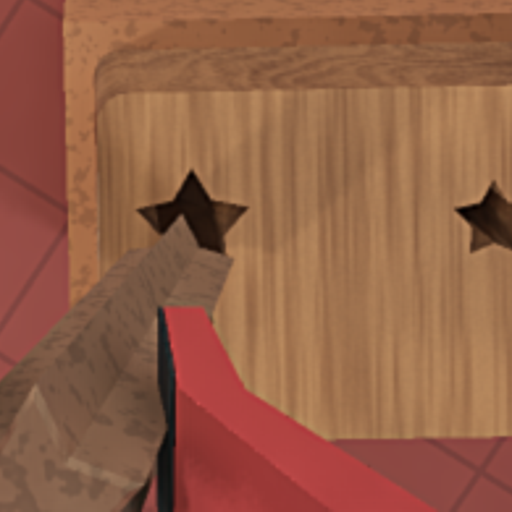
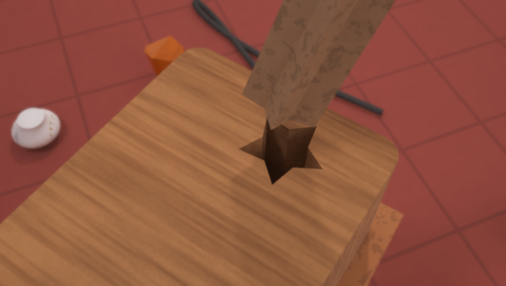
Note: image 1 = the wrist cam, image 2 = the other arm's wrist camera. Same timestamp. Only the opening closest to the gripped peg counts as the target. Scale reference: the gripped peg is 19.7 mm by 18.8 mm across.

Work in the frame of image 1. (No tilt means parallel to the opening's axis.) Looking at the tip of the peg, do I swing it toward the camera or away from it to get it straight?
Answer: Toward
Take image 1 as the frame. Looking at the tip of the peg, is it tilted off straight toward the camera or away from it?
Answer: Away
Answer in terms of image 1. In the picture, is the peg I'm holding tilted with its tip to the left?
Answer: No
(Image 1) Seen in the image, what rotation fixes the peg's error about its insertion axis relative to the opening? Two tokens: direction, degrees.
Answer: anticlockwise 2
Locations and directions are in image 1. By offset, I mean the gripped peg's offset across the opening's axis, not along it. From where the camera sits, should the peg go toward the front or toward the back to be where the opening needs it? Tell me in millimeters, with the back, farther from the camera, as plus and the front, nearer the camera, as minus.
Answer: -2.9 mm
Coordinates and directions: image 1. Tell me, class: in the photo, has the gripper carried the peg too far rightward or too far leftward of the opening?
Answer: It has carried it too far leftward.
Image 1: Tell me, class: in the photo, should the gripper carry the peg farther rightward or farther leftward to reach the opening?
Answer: It should carry it farther rightward.
